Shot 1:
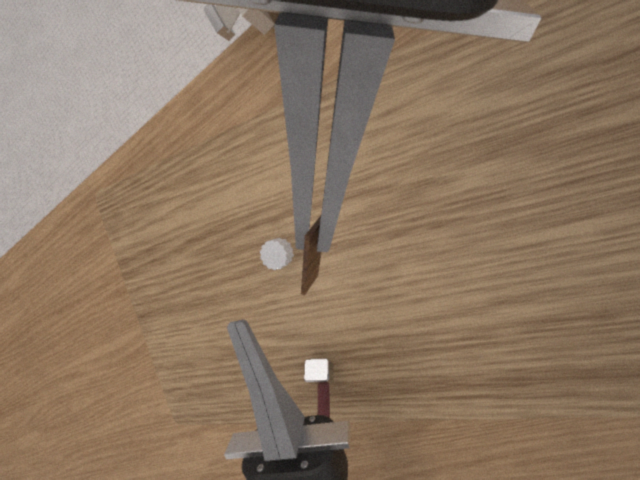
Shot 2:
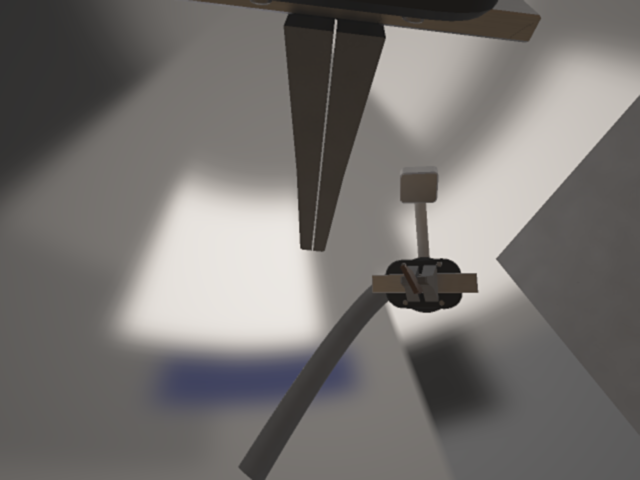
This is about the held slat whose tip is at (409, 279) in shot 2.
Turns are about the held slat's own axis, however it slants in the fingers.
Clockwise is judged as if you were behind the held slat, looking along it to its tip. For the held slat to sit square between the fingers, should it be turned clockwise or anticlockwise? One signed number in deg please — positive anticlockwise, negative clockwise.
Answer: 25.1

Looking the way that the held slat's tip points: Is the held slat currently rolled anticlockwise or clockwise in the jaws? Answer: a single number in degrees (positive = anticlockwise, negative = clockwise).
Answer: -25.1

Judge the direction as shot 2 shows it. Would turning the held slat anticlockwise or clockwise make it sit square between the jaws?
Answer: Clockwise

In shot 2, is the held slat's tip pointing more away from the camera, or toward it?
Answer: Toward
